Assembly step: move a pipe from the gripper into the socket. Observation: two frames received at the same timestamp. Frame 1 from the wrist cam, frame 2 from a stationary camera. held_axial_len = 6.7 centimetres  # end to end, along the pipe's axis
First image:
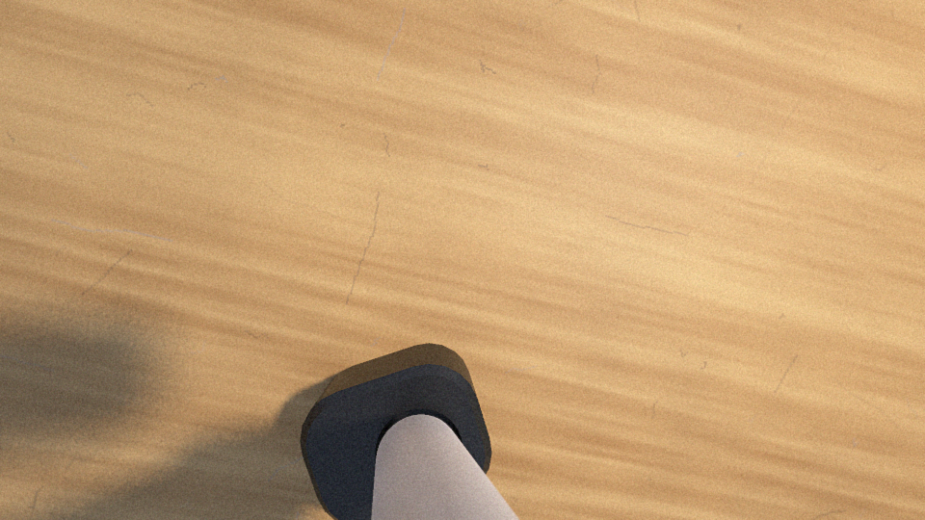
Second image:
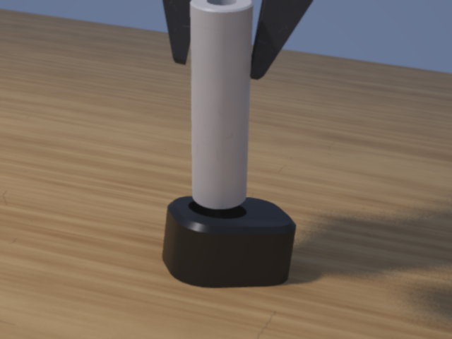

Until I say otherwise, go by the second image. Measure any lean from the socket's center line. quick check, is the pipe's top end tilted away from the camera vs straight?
no
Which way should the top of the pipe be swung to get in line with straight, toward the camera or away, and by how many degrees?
Away from the camera, 15°
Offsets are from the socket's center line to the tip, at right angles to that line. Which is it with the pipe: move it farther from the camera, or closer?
Move it farther from the camera, 1.3 mm.
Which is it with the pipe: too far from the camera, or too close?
Too close to the camera, 1.3 mm.
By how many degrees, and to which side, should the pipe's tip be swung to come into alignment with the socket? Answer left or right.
6 degrees, left
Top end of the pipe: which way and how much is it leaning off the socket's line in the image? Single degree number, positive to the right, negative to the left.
-6°
